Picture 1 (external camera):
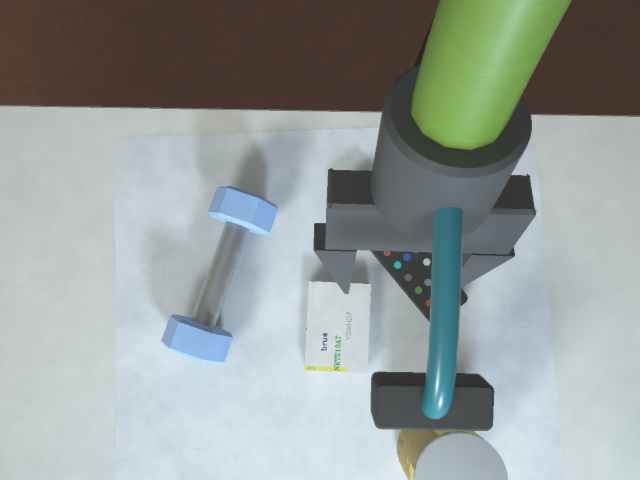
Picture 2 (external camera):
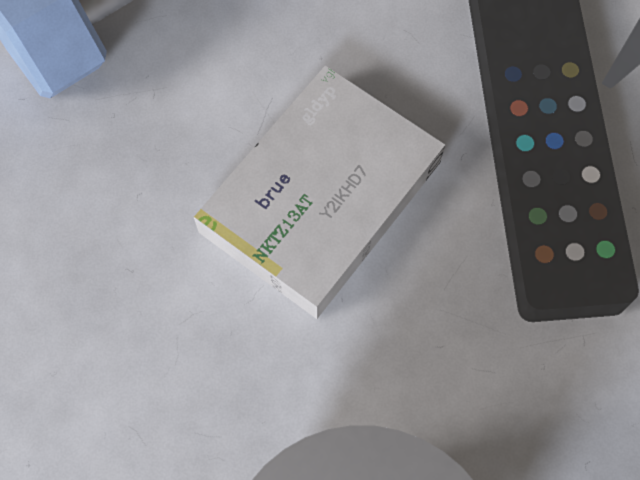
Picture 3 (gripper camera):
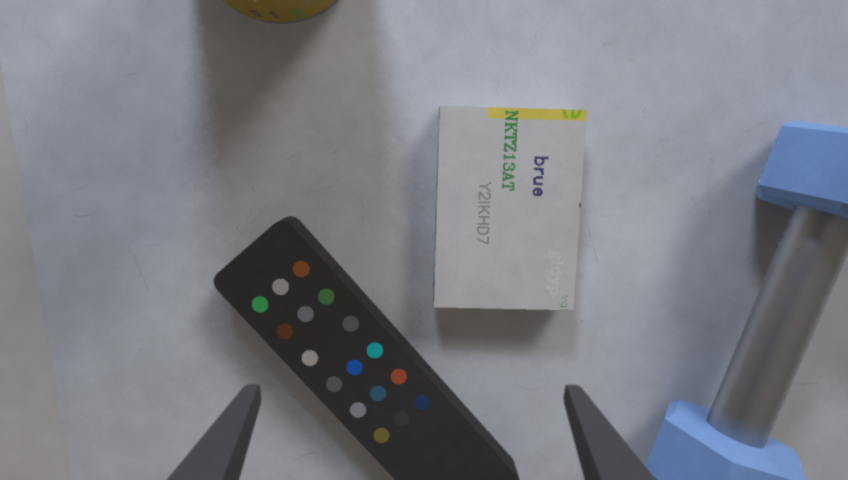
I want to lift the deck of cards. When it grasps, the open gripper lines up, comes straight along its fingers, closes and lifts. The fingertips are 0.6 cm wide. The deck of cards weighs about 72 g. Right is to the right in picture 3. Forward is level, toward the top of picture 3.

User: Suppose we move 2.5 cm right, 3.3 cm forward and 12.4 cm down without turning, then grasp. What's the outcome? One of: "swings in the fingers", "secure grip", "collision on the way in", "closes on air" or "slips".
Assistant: collision on the way in
